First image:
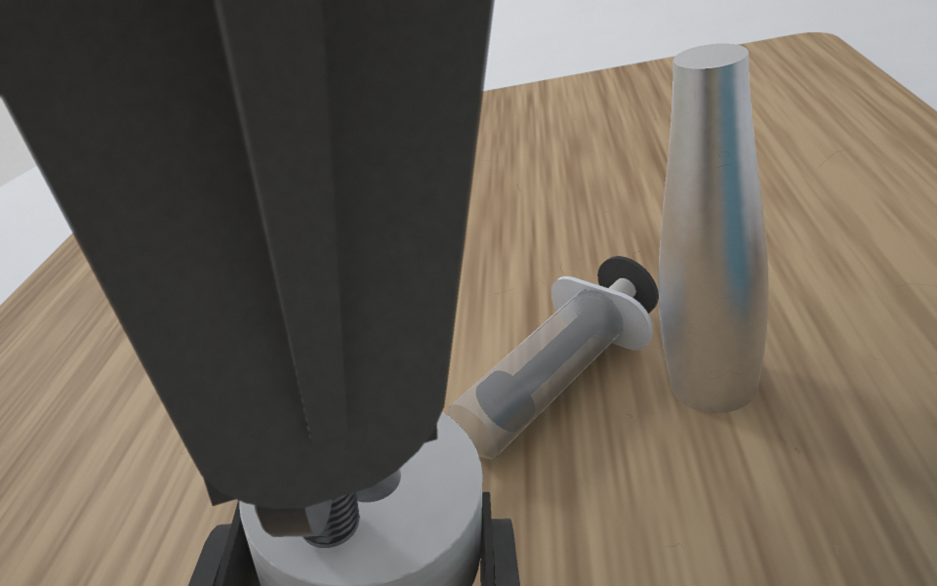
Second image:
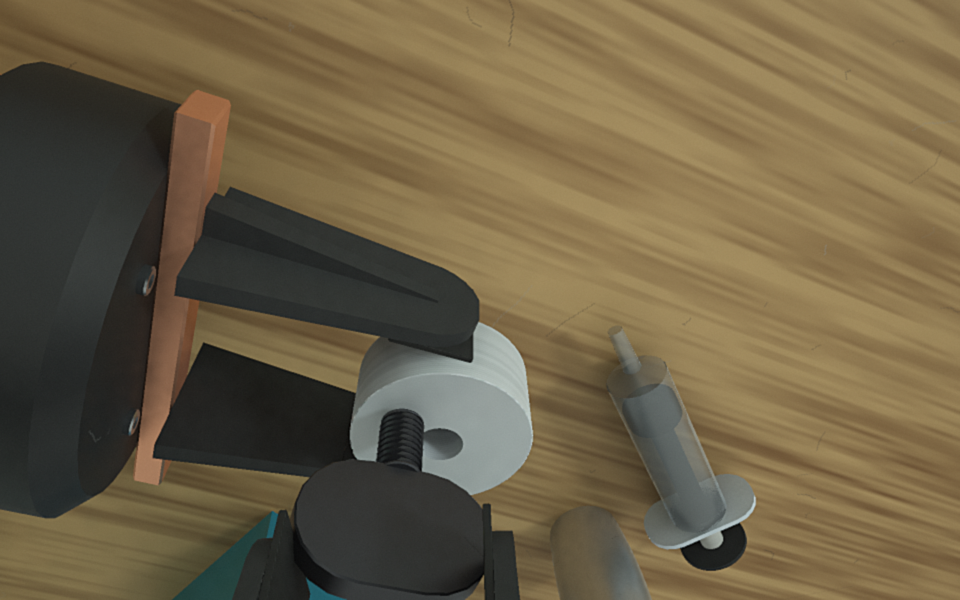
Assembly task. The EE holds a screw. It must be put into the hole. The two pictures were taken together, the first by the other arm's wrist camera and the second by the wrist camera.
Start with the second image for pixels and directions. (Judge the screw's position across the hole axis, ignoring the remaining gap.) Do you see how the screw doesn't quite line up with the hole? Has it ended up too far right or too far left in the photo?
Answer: It's ended up too far left.
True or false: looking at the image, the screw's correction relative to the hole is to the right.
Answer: True
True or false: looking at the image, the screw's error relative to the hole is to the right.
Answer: False
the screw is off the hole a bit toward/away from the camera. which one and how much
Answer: toward, 6 mm
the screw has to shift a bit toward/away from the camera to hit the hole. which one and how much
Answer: away, 6 mm
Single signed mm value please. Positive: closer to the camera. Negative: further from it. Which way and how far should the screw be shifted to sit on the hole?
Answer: -6
